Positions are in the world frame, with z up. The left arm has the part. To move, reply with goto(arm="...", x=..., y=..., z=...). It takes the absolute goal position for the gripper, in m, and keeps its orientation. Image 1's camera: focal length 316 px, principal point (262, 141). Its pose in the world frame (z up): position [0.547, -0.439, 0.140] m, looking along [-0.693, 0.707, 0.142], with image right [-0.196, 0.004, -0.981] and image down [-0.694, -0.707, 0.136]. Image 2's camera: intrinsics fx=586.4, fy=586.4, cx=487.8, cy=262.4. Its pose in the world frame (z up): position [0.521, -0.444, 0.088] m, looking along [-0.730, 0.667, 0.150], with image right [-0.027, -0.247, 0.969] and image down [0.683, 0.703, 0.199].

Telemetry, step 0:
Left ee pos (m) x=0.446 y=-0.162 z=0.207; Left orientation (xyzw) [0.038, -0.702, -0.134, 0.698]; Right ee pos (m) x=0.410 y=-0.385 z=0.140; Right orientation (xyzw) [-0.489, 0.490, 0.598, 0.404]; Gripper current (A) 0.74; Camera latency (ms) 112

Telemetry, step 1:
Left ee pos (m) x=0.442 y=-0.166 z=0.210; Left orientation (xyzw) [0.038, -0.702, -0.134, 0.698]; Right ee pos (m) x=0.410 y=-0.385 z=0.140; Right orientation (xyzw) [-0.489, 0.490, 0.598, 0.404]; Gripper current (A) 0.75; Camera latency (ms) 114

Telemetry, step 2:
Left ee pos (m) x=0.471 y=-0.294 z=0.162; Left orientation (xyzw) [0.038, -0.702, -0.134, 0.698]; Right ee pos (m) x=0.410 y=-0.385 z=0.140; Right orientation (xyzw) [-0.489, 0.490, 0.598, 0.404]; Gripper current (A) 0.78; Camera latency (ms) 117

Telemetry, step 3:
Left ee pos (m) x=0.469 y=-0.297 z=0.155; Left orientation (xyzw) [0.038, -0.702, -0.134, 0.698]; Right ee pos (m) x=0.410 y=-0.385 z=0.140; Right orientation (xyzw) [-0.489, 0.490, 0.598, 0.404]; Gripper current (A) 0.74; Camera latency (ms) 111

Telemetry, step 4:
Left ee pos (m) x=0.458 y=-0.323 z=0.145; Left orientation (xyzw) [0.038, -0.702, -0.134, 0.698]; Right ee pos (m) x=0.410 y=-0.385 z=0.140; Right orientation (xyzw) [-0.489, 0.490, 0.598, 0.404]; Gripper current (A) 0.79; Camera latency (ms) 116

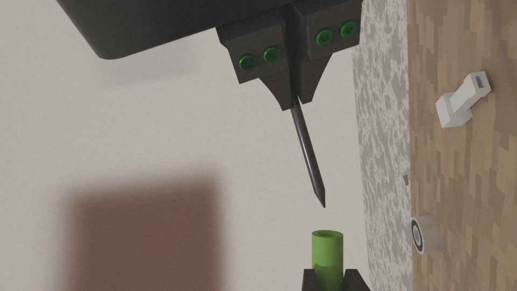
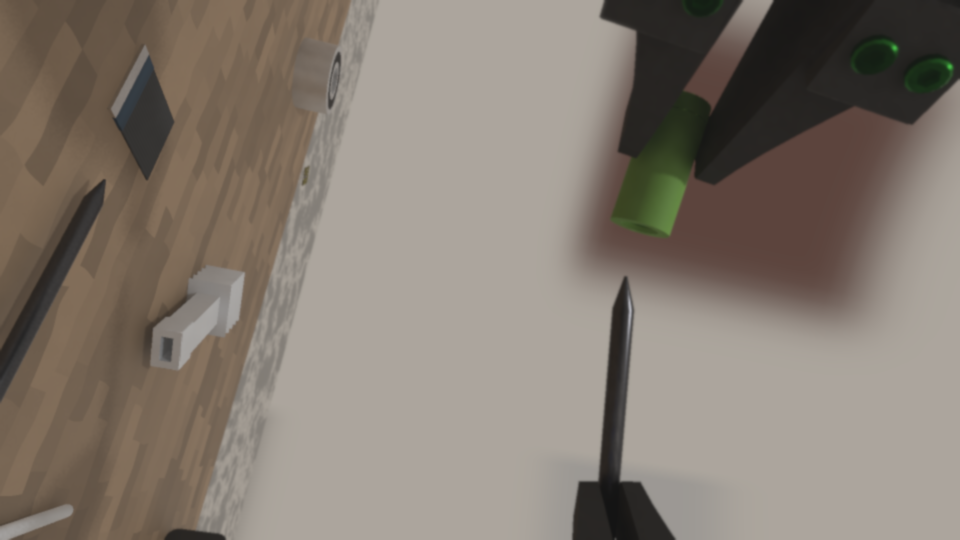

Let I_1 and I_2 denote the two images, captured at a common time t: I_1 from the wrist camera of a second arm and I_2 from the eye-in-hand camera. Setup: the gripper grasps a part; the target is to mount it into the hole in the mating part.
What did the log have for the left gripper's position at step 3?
x=0.469 y=-0.297 z=0.155

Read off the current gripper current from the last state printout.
0.79 A

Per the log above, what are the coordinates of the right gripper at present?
x=0.410 y=-0.385 z=0.140

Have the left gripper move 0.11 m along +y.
goto(arm="left", x=0.458, y=-0.213, z=0.145)
